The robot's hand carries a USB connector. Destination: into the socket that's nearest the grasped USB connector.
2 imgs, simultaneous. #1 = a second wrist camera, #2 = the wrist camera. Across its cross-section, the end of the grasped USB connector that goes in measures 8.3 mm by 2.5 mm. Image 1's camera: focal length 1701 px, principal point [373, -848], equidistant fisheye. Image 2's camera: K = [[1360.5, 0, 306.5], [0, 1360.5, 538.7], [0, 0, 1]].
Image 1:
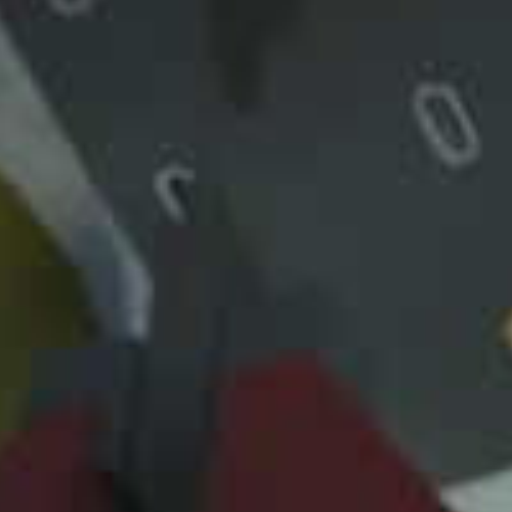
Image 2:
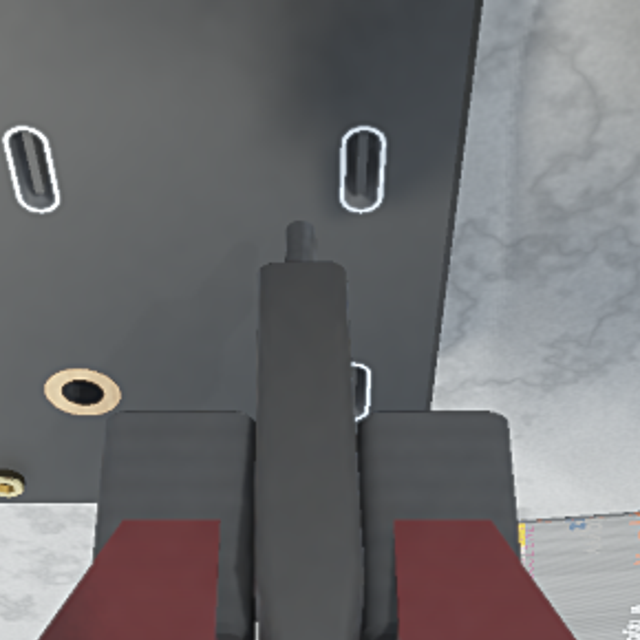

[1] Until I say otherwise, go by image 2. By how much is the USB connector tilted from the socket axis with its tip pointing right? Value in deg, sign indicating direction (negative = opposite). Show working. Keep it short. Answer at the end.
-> Tip at [300, 259]
30 mm back along its center line: [307, 537]
If it were straight, that would be at [299, 574]
The difference has a component of 9.5 px right
At about 14.35 px/mm, that's 9.5 / 14.35 = 0.7 mm
Its rear end leans asin(0.7 / 30) = 1° that way, so its tip points left
Final answer: -1
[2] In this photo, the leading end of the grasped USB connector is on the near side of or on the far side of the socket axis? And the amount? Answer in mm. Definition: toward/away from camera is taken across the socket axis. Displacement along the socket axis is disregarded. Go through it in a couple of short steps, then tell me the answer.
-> Image 2: tip at [300, 259], socket at [362, 170]
Image 1: tip at [216, 201], socket at [190, 206]
Let g be the gap along the axis, d the offset away from image 2's camera, and s the offset to the right in image 2
s ≈ -5.2 mm
In image 2 it looks 6.9 mm out along the axis: 0.69 g + 0.73 d + 0.02 s = 6.9
In image 1 it looks -0.9 mm out along the axis: 0.59 g - 0.67 d + 0.46 s = -0.9
Solving: g = 6.5 mm, d = 3.5 mm
Final answer: 3.5 mm to the far side
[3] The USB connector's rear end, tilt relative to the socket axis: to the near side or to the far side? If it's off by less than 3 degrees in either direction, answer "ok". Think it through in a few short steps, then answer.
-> Tip at [300, 259]
30 mm back along its center line: [307, 537]
If it were straight, that would be at [299, 574]
The difference has a component of 32.8 px to the near side
At about 7.38 px/mm, that's 32.8 / 7.38 = 4.4 mm
Its rear end leans asin(4.4 / 30) = 8° that way, so its tip points to the far side
Final answer: Near side
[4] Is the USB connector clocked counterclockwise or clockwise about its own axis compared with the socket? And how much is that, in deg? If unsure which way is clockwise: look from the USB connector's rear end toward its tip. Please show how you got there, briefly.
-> Across its tip, its midline runs from [285, 260] to [315, 259]
Matched to the socket, that would run from [285, 260] to [315, 259]
So it's rolled about 0°
Final answer: 0 degrees
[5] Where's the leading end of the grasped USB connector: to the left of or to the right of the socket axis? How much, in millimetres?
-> 5.2 mm left
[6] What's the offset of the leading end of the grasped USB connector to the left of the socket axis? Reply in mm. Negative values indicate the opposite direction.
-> 5.2
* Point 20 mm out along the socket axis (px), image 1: [169, 326]
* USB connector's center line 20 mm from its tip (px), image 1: [208, 351]
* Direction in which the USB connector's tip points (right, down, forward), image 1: [-0.04, -0.14, 0.99]
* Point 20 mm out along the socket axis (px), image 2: [368, 359]
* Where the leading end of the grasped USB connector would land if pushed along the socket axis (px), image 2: [300, 202]
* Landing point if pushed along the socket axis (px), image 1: [221, 165]
